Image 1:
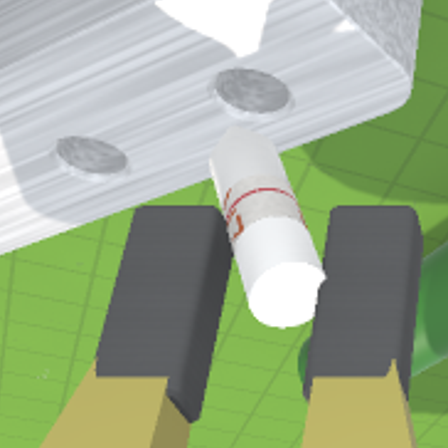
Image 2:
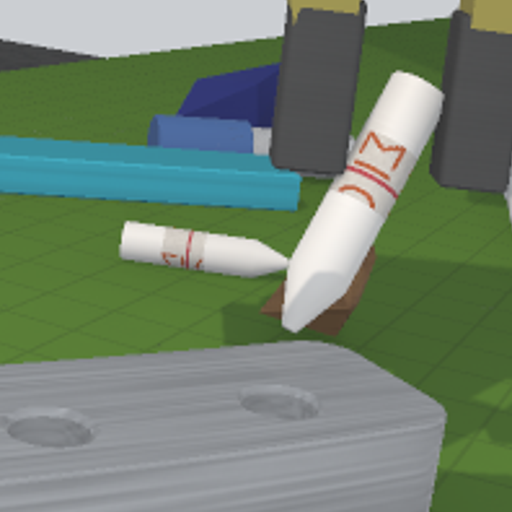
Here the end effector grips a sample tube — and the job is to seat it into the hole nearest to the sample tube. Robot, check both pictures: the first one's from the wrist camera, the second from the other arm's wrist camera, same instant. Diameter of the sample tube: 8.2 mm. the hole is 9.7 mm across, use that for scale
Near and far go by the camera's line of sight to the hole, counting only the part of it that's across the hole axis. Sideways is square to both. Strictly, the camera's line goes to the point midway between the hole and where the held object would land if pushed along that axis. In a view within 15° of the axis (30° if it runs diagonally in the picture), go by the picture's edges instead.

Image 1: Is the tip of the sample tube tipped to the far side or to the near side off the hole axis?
far side
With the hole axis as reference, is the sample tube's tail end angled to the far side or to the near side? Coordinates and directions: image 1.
near side
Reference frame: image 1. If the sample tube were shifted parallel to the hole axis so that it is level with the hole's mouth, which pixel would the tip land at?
[246, 80]
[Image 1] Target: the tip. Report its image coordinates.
[234, 132]
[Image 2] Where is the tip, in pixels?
[288, 329]
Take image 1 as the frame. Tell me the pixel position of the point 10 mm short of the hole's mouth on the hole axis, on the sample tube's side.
[238, 157]
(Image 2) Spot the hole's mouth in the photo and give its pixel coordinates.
[280, 401]
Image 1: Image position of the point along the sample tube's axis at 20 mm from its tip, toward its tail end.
[262, 214]
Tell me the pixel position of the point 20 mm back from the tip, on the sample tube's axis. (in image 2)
[363, 192]
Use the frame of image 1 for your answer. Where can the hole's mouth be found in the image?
[251, 96]
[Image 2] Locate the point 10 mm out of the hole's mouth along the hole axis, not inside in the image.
[290, 326]
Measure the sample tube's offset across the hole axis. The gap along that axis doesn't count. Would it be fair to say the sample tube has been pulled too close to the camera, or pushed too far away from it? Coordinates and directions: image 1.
pulled
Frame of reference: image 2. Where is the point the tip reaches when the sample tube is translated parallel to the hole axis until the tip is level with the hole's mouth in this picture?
[280, 392]
